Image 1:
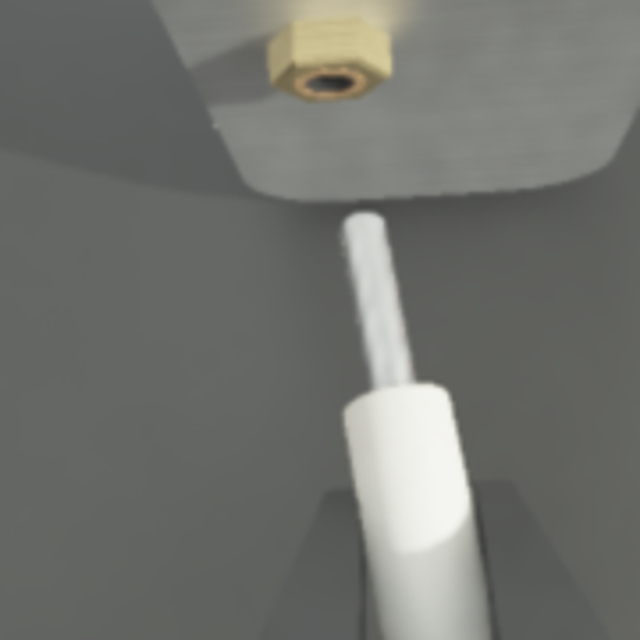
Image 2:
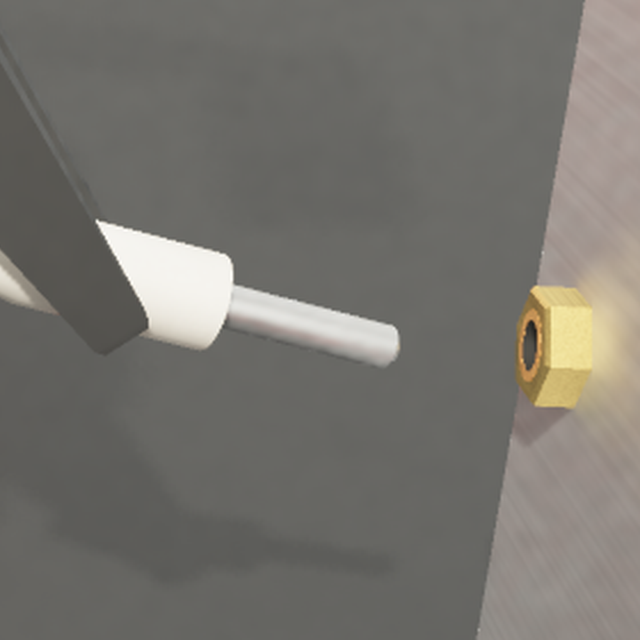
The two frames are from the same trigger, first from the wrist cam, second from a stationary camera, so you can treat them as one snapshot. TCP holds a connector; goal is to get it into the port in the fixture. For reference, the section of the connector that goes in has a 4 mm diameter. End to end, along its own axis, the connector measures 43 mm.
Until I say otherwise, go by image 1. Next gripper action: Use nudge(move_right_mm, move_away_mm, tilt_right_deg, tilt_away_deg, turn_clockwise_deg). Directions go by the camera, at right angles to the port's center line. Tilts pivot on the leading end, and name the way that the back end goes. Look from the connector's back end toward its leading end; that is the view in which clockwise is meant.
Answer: nudge(-2.2, 0.0, -7, 15, 0)
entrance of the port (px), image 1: [330, 83]
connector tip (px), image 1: [360, 221]
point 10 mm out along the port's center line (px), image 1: [334, 189]
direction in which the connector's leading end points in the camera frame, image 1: [-0.14, -0.91, 0.40]
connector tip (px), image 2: [392, 348]
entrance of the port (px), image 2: [530, 345]
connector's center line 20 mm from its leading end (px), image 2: [190, 297]
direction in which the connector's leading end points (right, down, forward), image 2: [0.95, 0.22, 0.23]
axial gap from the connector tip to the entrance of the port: 13.1 mm
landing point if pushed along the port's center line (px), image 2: [536, 355]
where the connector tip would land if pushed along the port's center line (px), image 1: [354, 82]
